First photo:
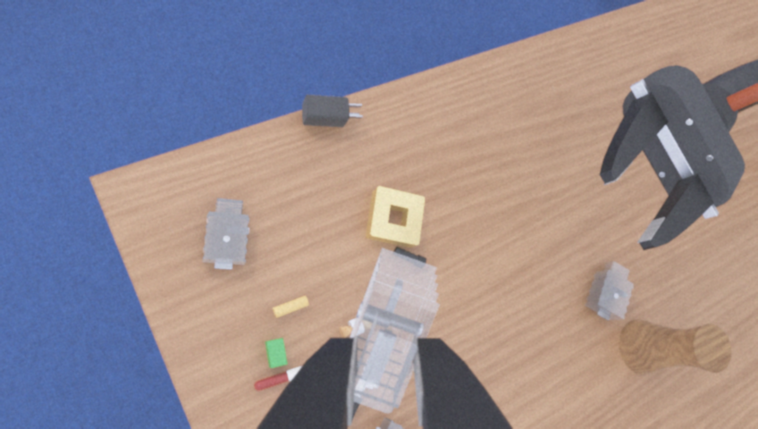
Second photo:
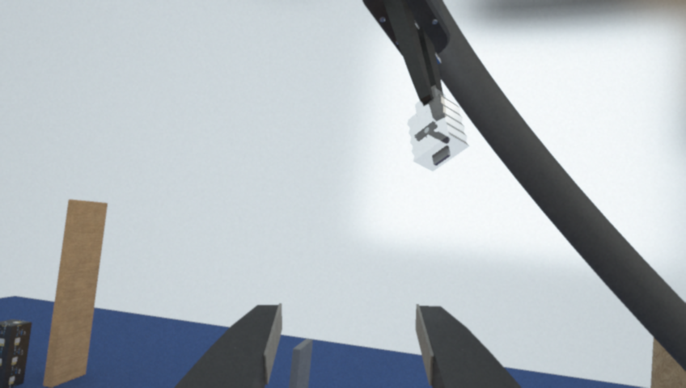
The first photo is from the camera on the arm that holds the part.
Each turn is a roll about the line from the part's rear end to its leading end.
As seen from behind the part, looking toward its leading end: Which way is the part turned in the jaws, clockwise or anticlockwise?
Clockwise
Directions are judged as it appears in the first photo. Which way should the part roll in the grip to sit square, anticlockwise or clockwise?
Anticlockwise
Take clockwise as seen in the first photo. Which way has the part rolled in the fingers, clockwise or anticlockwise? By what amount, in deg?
Clockwise, 19°
